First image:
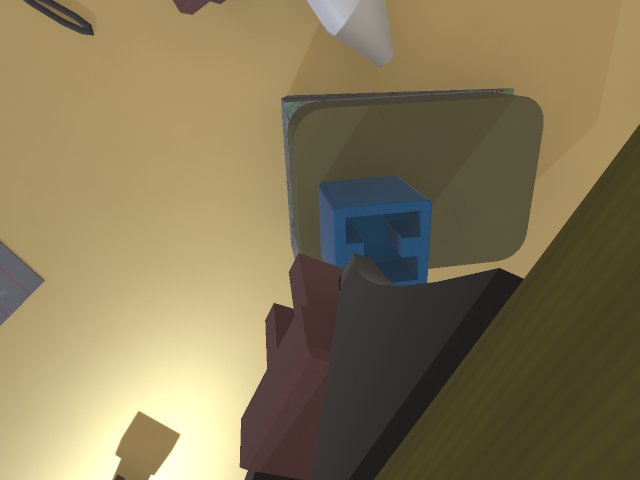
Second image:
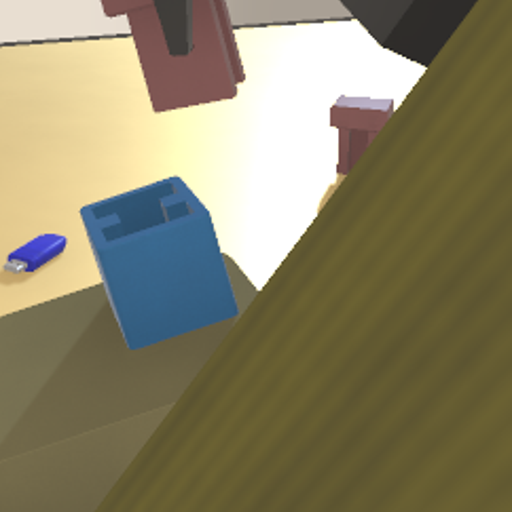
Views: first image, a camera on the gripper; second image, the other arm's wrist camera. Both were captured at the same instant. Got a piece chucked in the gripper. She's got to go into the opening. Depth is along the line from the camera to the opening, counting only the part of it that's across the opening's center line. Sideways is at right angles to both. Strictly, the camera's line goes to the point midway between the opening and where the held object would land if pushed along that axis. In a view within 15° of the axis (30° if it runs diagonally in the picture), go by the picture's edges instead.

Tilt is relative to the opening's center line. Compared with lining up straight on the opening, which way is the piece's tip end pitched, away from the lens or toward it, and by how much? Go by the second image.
Toward the lens, 5°
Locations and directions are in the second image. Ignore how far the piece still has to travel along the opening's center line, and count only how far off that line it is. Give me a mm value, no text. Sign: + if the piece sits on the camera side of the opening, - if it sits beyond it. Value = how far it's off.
-4
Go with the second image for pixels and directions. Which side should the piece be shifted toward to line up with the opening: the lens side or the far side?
the lens side
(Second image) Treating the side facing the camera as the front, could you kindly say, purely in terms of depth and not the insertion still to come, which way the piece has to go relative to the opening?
Toward the front
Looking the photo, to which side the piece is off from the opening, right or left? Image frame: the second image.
Right
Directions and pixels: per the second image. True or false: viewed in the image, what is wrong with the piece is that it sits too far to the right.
True
